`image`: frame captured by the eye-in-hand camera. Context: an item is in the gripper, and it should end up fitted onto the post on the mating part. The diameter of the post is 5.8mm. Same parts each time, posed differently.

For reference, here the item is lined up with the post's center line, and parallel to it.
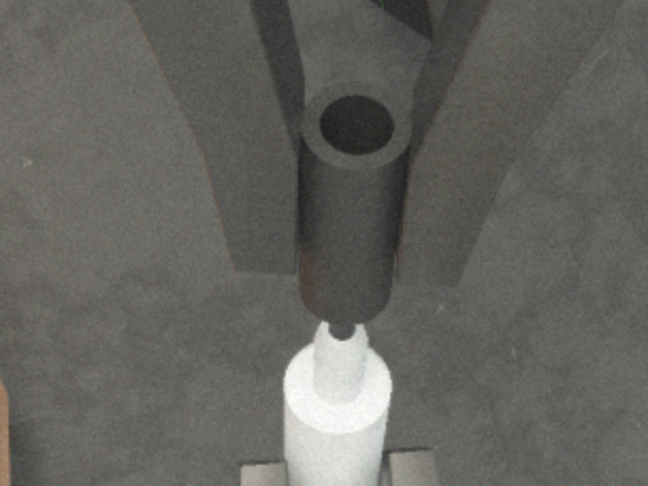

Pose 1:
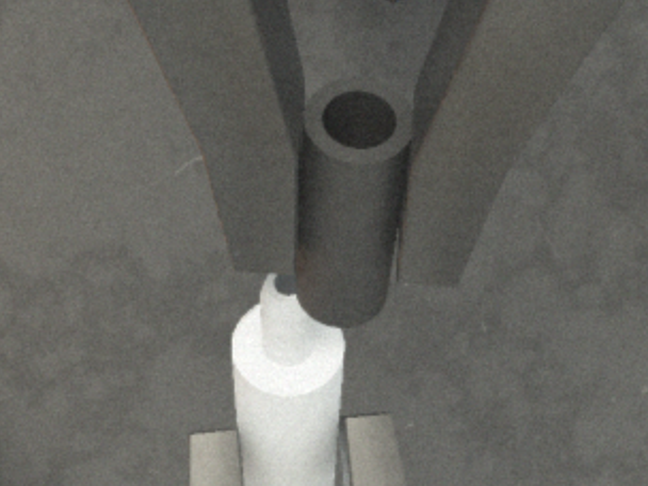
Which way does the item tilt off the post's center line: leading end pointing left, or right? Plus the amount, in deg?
left, 1.3 degrees

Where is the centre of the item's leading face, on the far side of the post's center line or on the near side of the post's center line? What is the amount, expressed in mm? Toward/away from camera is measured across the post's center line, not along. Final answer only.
near side, 0.7 mm

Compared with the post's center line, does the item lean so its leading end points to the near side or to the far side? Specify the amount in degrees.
near side, 1.9 degrees
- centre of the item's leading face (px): (341,289)
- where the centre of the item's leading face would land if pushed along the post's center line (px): (341,291)

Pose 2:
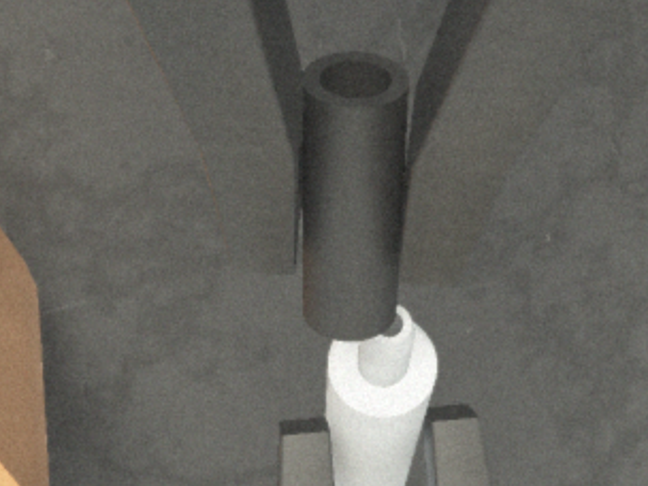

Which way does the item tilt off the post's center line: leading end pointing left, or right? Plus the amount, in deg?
right, 3.7 degrees

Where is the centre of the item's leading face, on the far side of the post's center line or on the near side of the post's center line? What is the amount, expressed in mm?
near side, 1.1 mm

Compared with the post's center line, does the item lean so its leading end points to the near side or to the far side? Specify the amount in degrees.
near side, 28.6 degrees
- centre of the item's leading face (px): (349,312)
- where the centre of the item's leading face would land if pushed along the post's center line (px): (348,329)

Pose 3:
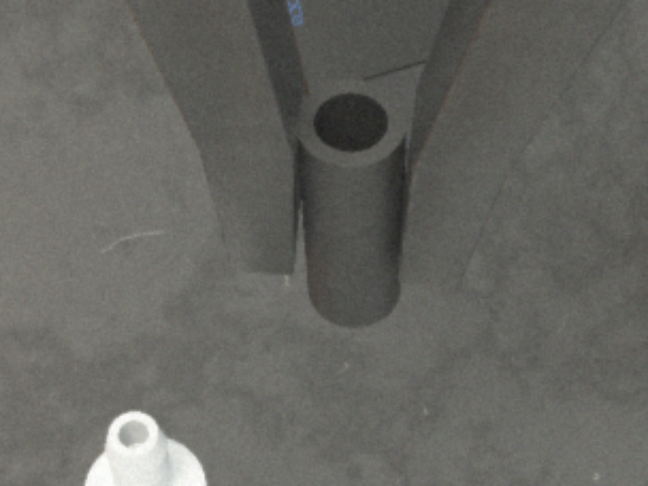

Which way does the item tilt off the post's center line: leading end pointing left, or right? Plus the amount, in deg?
right, 3.1 degrees

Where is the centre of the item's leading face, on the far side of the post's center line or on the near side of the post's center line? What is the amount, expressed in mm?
far side, 14.2 mm

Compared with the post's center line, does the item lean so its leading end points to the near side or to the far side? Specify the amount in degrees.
near side, 0.6 degrees
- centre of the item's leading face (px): (354,289)
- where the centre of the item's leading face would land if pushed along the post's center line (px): (354,291)

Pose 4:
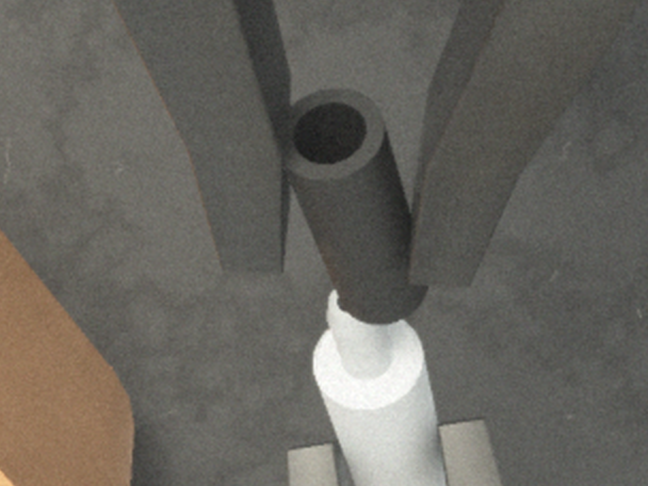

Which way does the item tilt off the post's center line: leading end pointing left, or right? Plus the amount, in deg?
right, 2.9 degrees

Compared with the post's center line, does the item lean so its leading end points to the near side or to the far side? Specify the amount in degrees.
far side, 0.5 degrees
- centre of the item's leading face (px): (383,285)
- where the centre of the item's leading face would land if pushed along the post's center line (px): (385,295)

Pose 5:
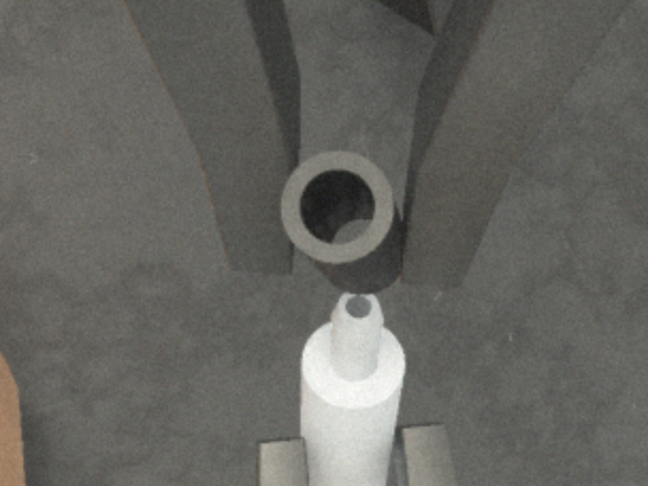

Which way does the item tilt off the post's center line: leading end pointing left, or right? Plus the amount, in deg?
right, 5.1 degrees

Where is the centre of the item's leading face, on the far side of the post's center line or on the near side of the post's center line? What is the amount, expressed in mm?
near side, 1.3 mm

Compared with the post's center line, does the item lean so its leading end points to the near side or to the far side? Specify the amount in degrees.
far side, 25.1 degrees
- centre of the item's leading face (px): (362,249)
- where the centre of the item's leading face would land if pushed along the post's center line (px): (356,317)

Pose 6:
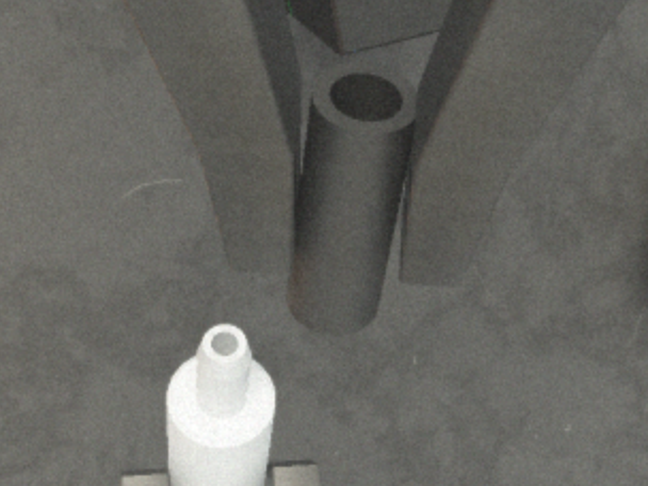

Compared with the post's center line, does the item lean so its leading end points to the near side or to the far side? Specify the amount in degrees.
near side, 11.2 degrees
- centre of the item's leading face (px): (332,301)
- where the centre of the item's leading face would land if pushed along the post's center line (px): (322,350)

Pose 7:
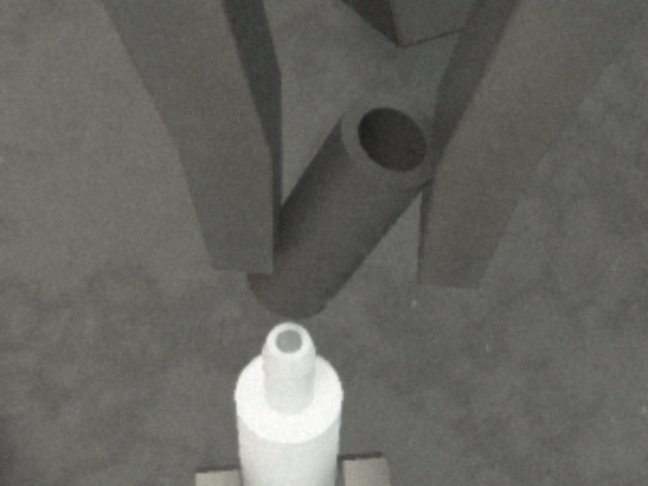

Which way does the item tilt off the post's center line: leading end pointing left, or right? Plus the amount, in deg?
left, 18.9 degrees

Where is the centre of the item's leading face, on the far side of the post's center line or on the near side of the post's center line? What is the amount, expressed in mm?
far side, 1.2 mm

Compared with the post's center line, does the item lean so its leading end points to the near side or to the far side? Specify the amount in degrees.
far side, 2.4 degrees
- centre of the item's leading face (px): (289,278)
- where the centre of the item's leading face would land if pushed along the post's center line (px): (289,332)
